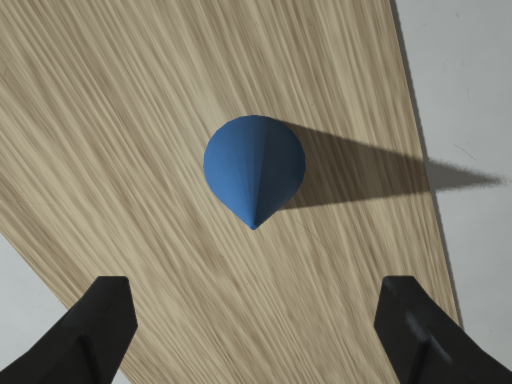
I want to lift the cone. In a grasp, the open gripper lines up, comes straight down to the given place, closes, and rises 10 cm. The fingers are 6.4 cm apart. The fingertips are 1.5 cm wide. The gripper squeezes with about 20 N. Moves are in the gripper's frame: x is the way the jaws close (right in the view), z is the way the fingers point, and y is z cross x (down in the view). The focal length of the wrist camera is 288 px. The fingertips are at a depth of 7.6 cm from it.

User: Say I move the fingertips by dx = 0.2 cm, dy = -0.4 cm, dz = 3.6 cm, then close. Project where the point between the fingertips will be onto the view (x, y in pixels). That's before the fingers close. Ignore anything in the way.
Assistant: (260, 222)

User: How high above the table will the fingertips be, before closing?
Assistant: 6.8 cm

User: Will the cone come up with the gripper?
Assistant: Yes

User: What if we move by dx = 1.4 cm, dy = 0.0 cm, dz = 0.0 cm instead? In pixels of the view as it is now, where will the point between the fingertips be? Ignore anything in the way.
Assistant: (309, 302)

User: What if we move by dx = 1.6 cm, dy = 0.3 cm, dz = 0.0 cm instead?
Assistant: (315, 311)

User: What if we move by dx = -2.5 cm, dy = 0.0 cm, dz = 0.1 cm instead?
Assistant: (161, 298)

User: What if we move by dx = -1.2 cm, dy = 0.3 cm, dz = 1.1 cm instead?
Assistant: (217, 284)

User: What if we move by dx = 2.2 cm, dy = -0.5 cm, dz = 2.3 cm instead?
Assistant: (321, 240)

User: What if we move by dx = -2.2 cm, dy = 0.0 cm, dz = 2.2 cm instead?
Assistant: (190, 253)

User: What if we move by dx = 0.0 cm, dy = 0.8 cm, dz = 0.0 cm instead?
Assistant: (255, 324)

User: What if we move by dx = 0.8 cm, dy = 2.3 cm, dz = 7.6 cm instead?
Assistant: (269, 232)
